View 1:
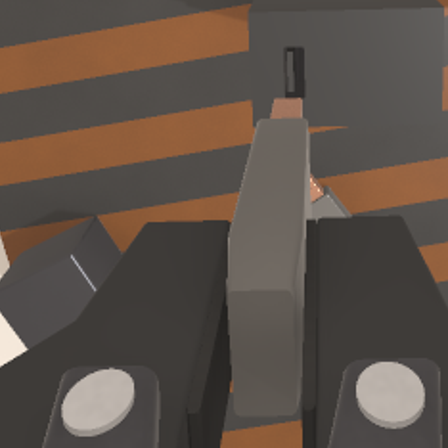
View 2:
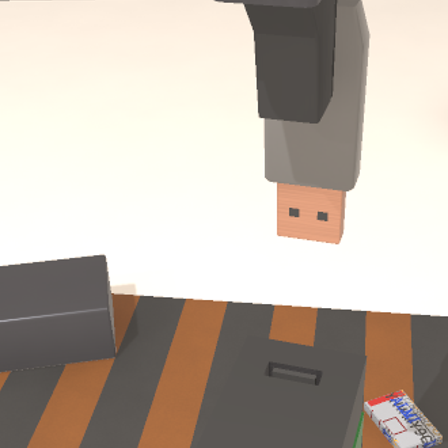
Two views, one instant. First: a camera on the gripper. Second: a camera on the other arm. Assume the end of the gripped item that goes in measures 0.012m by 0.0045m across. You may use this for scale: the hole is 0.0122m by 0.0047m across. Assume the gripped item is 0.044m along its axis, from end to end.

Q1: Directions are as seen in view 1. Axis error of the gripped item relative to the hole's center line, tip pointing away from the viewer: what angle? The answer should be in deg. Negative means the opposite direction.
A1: 0
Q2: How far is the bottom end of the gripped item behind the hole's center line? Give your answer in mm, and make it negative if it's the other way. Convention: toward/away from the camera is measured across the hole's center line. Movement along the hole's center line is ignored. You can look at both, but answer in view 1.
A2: -2.9
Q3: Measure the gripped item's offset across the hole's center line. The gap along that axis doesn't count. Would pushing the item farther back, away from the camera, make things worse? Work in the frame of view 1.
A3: No
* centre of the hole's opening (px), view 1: [294, 72]
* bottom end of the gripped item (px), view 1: [289, 132]
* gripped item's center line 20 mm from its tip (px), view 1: [281, 201]
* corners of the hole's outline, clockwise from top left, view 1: [282, 47], [303, 46], [305, 98], [284, 98]
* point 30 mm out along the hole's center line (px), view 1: [287, 131]
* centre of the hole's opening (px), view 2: [293, 373]
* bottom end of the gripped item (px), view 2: [310, 234]
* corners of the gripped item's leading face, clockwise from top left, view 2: [282, 224], [343, 232], [339, 245], [276, 236]
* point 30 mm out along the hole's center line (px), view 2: [295, 258]
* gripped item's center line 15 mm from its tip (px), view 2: [312, 163]
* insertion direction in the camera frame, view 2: [0.03, 0.81, 0.59]
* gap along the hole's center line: 36.5 mm
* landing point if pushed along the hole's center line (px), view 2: [305, 377]
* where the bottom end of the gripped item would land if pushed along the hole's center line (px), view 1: [296, 60]
